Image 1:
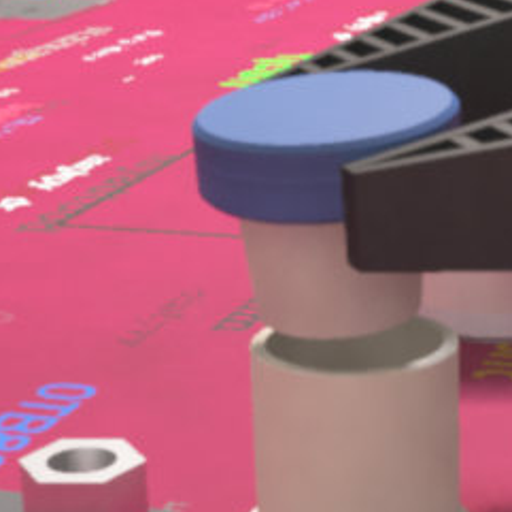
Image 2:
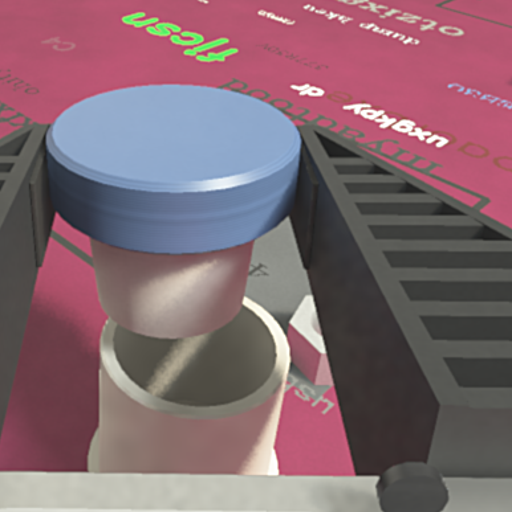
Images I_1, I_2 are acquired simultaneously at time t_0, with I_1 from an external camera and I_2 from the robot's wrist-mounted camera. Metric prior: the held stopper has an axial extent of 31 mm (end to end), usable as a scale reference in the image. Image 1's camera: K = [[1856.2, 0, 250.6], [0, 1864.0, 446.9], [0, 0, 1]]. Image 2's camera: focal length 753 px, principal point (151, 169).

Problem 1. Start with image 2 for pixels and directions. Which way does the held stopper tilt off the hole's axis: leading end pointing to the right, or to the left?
Right
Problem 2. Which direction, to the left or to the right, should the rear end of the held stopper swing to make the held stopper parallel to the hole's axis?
Right
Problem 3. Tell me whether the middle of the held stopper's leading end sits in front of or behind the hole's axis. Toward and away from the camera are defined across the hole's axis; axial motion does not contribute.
Behind
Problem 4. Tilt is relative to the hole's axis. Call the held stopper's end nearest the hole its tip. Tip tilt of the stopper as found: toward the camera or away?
As found, the tip is tilted 4° toward the camera.
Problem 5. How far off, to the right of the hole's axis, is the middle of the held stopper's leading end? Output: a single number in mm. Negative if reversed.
-5
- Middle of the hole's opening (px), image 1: (354, 340)
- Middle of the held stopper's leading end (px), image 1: (339, 306)
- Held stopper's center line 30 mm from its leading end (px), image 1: (324, 113)
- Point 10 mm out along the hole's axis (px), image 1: (352, 278)
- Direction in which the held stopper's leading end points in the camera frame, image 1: [0.09, 0.90, 0.43]
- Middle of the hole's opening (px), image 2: (194, 342)
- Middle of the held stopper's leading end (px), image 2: (171, 291)
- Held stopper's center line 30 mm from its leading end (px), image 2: (172, 133)
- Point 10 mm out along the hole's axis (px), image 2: (199, 298)
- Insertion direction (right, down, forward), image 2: [-0.04, 0.86, 0.52]
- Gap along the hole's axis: 7 mm
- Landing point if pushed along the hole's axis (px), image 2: (168, 323)
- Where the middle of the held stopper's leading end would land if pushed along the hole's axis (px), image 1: (340, 353)
